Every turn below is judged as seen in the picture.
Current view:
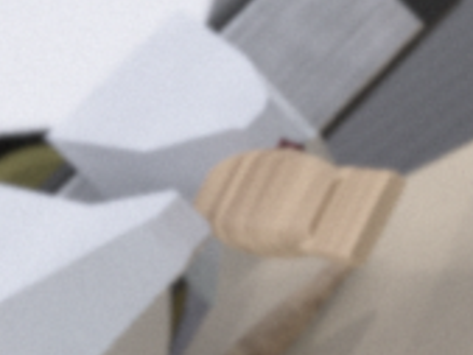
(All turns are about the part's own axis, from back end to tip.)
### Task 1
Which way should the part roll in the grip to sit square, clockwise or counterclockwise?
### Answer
clockwise

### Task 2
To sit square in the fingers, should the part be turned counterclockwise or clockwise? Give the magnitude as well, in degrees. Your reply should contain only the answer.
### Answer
clockwise, 19°
